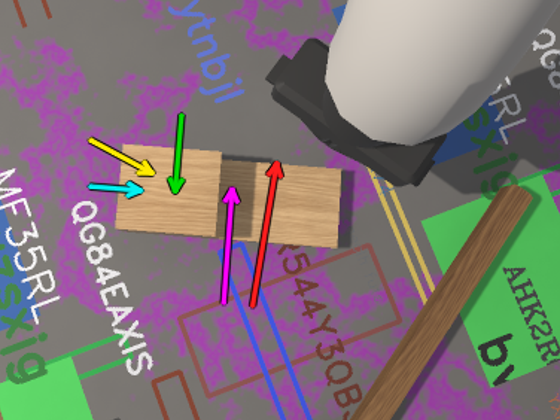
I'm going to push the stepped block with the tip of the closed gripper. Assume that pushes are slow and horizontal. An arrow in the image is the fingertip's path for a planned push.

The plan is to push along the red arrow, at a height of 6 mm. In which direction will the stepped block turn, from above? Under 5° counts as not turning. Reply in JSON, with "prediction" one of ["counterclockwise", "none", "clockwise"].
{"prediction": "counterclockwise"}
